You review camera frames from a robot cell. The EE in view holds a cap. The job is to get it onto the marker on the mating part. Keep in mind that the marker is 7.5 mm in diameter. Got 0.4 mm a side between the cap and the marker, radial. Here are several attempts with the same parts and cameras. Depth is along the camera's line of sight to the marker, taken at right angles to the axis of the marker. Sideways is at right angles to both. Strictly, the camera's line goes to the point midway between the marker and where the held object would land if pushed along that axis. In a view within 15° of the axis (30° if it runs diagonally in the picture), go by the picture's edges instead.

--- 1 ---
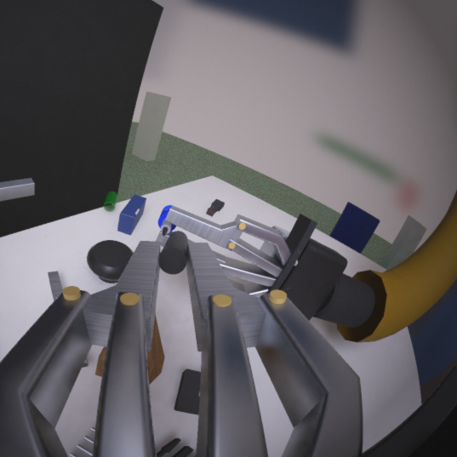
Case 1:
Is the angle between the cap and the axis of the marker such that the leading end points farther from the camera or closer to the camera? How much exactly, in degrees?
farther, 9.8 deg
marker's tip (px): (164, 234)

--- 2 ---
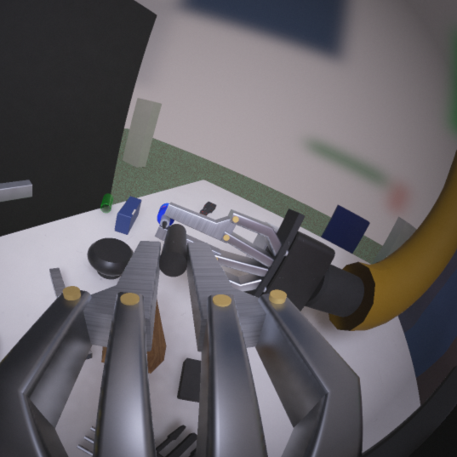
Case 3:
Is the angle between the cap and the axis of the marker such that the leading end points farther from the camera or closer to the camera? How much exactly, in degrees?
farther, 0.1 deg
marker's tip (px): (163, 227)

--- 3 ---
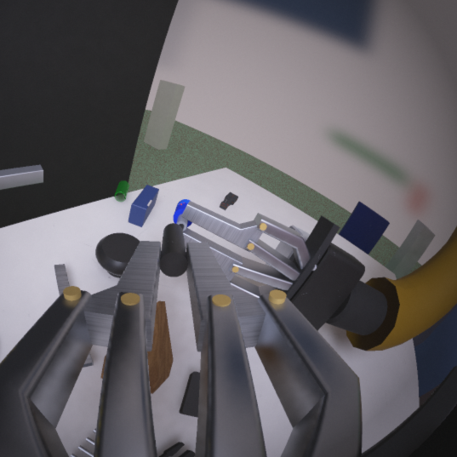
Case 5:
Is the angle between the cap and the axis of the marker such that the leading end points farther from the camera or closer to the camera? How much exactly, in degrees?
farther, 5.7 deg
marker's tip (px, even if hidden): (180, 232)

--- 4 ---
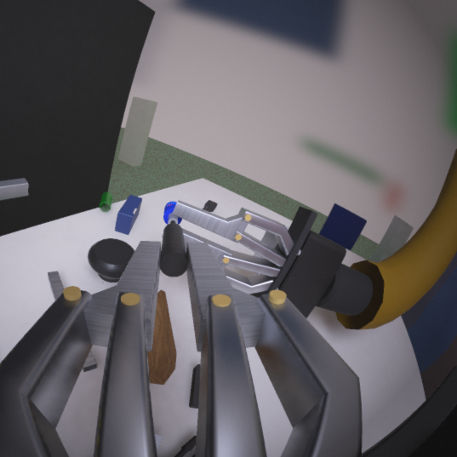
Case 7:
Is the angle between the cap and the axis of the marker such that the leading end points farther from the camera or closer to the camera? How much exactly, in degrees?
0.0 deg
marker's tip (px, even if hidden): (173, 227)

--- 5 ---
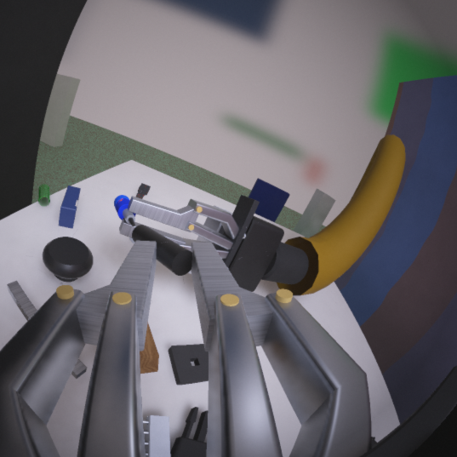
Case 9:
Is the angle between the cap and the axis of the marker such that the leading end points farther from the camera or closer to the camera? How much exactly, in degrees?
farther, 0.3 deg
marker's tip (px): (133, 224)

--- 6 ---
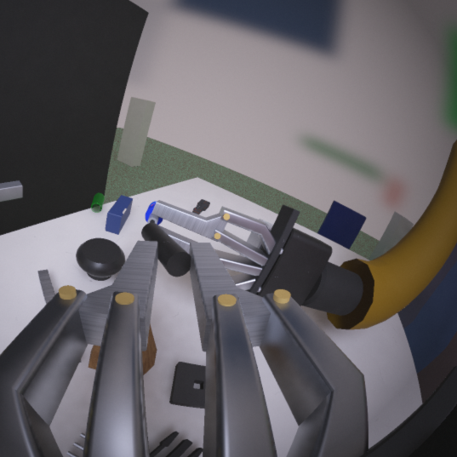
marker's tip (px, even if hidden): (151, 226)

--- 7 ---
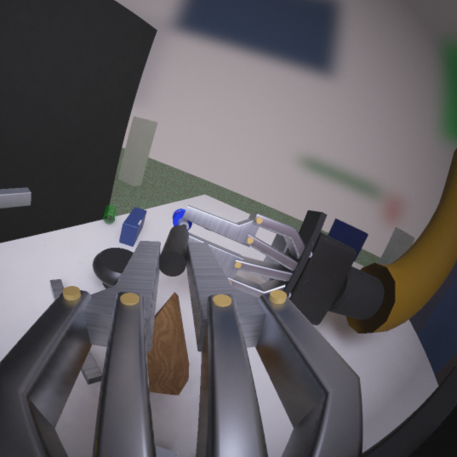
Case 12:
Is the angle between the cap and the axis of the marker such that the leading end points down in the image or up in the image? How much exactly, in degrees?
up, 3.5 deg
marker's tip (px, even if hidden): (184, 229)

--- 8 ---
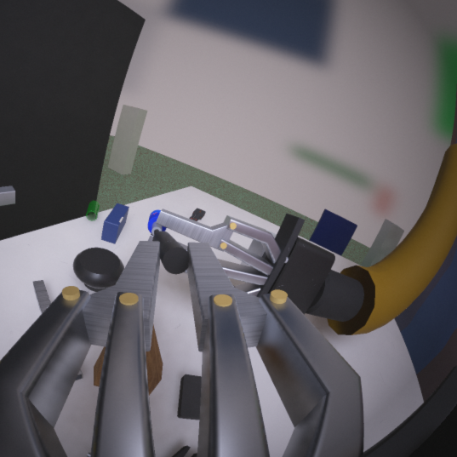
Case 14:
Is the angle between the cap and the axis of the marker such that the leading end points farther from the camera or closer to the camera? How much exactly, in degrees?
farther, 6.9 deg
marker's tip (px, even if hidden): (156, 236)
